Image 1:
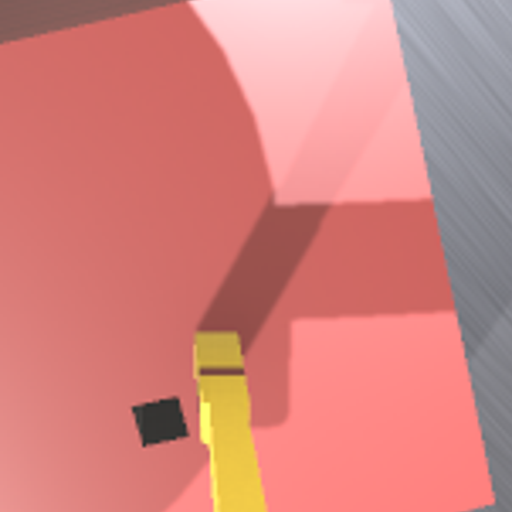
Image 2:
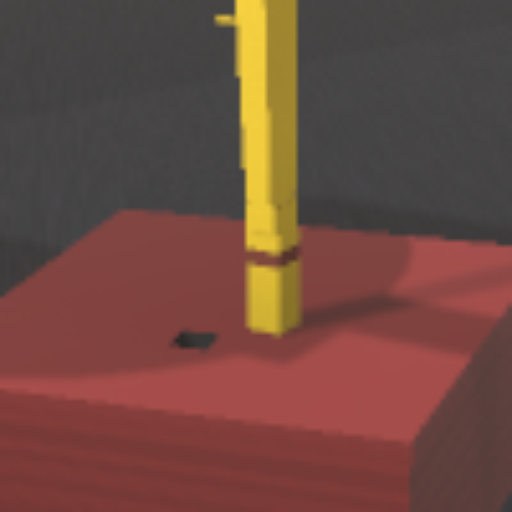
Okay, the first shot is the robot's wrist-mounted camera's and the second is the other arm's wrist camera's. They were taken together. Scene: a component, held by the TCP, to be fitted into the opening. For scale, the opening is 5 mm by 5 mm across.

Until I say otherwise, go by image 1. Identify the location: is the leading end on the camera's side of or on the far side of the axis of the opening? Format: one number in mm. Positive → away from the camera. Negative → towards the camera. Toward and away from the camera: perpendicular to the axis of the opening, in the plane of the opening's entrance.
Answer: -7.8
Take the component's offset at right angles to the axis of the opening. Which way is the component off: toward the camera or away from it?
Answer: Toward the camera, 7.8 mm.
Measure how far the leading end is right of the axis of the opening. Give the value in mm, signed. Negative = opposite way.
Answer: 6.4
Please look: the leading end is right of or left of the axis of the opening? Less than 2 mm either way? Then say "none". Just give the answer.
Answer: right
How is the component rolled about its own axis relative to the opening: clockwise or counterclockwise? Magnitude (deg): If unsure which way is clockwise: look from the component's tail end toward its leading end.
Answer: clockwise, 13 degrees
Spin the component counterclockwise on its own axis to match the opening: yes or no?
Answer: yes
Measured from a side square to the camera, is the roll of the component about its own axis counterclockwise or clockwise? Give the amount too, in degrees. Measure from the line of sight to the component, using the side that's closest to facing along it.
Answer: clockwise, 7 degrees
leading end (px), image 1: (216, 350)
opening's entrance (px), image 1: (160, 421)
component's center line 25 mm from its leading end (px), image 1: (232, 471)
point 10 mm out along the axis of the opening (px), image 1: (163, 468)
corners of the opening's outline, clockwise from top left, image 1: (131, 406), (178, 396), (189, 436), (143, 446)
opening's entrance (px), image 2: (195, 340)
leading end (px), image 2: (274, 326)
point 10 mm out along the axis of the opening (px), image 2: (191, 259)
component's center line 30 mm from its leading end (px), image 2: (268, 77)
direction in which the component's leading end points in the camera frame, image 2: [0.02, 0.90, 0.44]
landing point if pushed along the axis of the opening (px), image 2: (274, 327)
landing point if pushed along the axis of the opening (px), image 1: (216, 350)
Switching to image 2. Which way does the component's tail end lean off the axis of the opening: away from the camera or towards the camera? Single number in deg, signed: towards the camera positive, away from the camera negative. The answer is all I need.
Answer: 0
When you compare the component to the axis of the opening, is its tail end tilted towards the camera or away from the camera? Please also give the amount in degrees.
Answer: 0 degrees
